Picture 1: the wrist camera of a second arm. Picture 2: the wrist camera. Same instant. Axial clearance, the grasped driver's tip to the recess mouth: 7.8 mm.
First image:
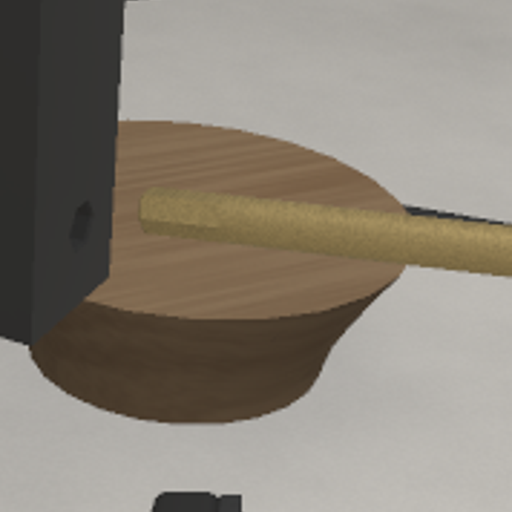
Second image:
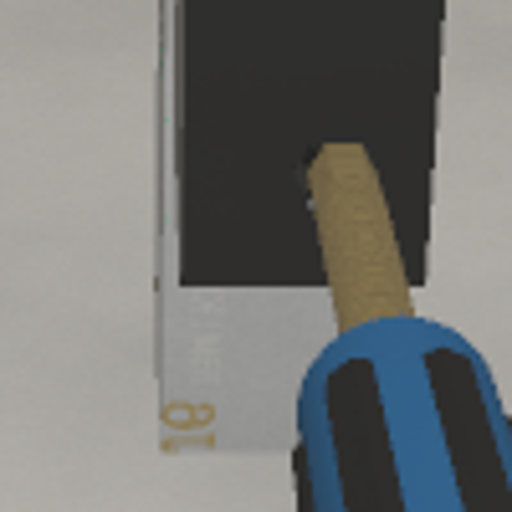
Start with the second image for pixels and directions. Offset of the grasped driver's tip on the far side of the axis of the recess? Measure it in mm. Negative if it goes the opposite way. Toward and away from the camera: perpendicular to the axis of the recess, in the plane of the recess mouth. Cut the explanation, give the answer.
-3.9

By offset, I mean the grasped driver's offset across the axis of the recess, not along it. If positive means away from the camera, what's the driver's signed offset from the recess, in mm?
-3.9 mm

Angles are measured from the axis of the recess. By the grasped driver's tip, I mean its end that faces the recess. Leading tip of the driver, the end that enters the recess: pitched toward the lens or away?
Away

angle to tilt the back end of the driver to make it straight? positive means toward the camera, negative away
-8°

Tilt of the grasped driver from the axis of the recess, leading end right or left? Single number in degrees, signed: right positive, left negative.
-1

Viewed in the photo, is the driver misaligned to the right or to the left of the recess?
Right

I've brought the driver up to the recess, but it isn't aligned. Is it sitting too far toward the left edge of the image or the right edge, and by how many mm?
The right edge, 1.1 mm

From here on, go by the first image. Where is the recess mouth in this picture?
(81, 226)

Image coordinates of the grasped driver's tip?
(146, 209)

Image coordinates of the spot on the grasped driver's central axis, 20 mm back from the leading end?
(309, 228)

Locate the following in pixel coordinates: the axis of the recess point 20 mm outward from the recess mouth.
(239, 269)

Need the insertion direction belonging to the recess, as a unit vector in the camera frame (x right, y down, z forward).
[-0.94, -0.28, 0.20]

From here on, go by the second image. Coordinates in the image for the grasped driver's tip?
(341, 170)

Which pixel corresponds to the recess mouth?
(328, 175)

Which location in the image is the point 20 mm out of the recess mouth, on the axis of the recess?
(343, 285)

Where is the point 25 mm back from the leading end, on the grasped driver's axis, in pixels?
(364, 269)

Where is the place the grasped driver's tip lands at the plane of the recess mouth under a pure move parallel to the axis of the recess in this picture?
(335, 129)

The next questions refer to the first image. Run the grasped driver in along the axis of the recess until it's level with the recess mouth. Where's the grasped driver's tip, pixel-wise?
(84, 193)
